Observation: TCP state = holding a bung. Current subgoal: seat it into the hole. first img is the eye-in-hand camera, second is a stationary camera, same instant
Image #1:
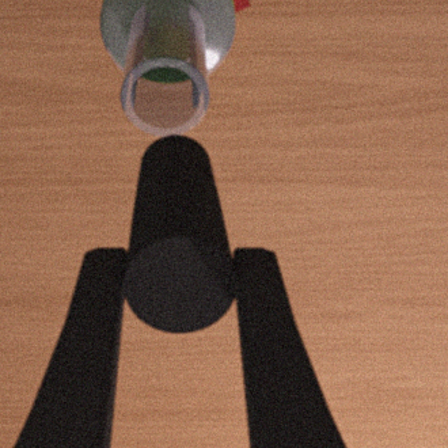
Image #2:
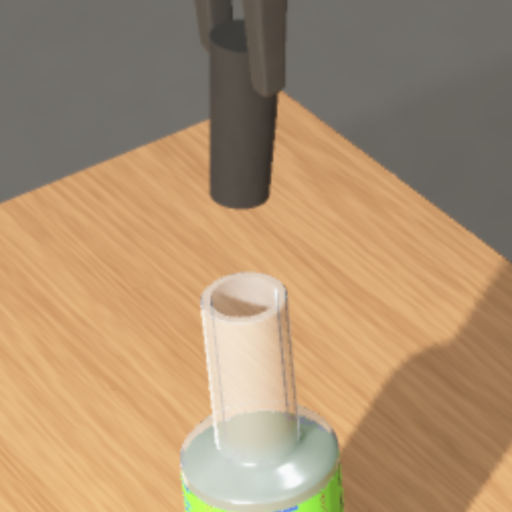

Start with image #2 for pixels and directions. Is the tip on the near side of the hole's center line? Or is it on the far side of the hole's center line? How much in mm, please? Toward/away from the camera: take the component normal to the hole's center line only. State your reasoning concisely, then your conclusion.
Image #2: tip at (239, 193), hole at (243, 296)
Image #1: tip at (175, 167), hole at (164, 98)
Let g be the gap along the axis, d the offset away from image #2's camera, and s the offset to the right in image #2
s ≈ 1.4 mm
In image #2 it looks 23.2 mm out along the axis: 0.81 g + 0.59 d = 23.2
In image #1 it looks 2.6 mm across the axis (right is positive): -0.91 d + 0.42 s = 2.6
Solving: g = 30.3 mm, d = -2.2 mm
Answer: near side, 2.2 mm

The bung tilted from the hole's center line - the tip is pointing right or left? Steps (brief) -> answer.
Tip at (239, 193)
30 mm back along its center line: (244, 77)
If it were straight, that would be at (228, 81)
The difference has a component of 16.3 px right
At about 4.53 px/mm, that's 16.3 / 4.53 = 3.6 mm
Its tail end leans asin(3.6 / 30) = 7° that way, so its tip points left
Answer: left

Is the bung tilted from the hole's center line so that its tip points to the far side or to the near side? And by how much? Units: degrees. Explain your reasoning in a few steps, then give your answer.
Tip at (239, 193)
30 mm back along its center line: (244, 77)
If it were straight, that would be at (228, 81)
The difference has a component of 2.6 px to the far side
At about 2.34 px/mm, that's 2.6 / 2.34 = 1.1 mm
Its tail end leans asin(1.1 / 30) = 2° that way, so its tip points to the near side
Answer: near side, 2°

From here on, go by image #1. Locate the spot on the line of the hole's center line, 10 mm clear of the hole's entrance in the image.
(164, 118)

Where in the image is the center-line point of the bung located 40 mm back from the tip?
(180, 284)

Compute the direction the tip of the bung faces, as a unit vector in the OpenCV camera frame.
[-0.02, -0.37, 0.93]

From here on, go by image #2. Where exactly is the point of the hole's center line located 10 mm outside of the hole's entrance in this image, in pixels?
(240, 261)

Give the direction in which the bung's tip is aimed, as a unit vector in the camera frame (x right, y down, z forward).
[-0.06, 0.89, 0.45]

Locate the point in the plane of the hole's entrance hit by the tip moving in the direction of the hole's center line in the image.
(250, 301)

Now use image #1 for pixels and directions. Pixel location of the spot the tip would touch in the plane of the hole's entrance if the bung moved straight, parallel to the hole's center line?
(176, 97)

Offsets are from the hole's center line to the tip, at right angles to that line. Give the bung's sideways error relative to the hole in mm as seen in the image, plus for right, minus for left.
+2.6 mm

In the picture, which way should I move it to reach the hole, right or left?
left

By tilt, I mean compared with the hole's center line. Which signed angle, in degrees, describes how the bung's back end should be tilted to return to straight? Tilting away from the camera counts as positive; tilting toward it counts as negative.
+7°

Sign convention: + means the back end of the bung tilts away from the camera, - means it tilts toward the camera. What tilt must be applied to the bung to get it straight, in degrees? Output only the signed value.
+7
